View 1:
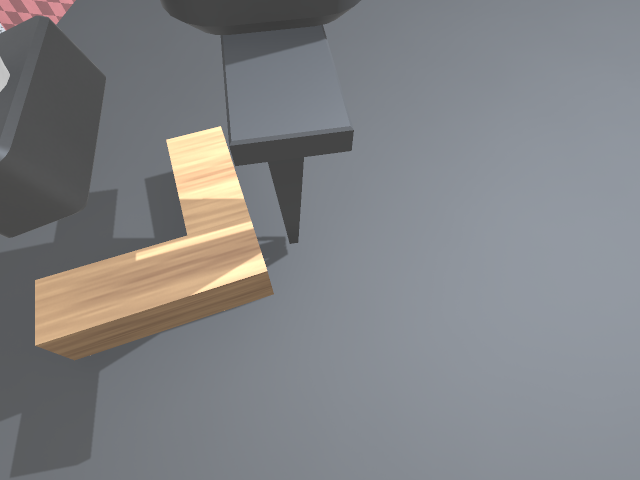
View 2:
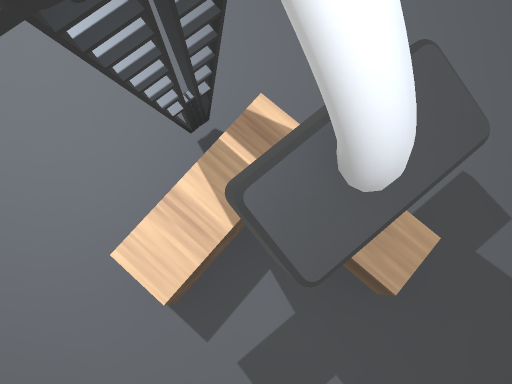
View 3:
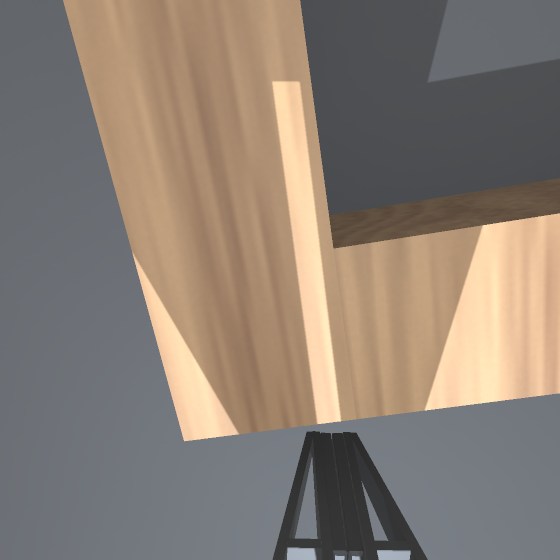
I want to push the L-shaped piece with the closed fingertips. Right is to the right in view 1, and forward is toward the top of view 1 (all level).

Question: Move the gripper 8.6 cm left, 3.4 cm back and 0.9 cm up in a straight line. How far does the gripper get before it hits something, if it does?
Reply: About 1.5 cm
